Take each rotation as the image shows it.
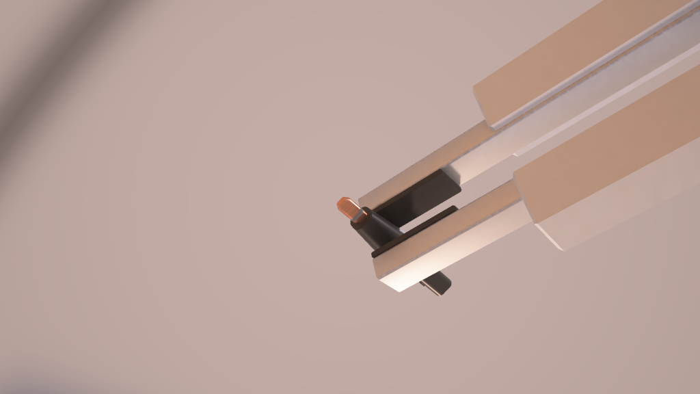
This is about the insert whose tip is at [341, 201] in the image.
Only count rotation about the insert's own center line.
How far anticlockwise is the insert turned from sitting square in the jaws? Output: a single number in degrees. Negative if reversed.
23

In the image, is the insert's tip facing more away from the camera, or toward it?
Toward
